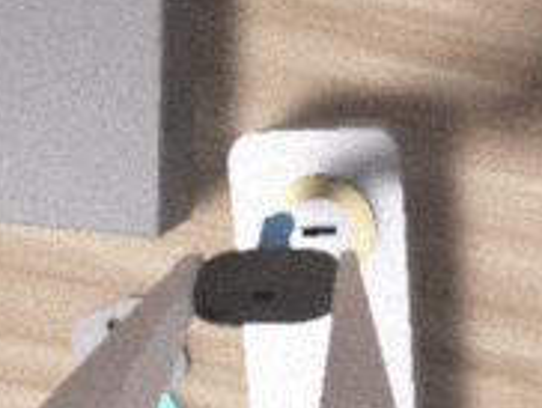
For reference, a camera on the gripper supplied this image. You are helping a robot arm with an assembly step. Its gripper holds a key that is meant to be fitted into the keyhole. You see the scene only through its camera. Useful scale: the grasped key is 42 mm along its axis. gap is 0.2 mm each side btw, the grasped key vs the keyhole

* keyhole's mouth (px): (319, 231)
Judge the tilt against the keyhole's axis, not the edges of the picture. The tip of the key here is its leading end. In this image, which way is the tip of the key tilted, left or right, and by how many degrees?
Left, 6 degrees
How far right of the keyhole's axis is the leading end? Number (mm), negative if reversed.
-6.0
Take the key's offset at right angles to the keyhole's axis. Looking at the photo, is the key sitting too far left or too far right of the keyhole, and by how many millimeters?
Too far left, 6.0 mm
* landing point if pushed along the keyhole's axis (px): (289, 210)
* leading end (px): (283, 215)
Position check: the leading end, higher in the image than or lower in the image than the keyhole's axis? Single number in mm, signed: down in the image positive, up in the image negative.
-4.1
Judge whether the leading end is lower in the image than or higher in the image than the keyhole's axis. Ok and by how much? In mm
higher, 4.1 mm
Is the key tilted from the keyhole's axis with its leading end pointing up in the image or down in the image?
up
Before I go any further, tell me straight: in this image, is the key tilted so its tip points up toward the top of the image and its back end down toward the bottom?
Yes
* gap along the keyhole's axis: 5.4 mm
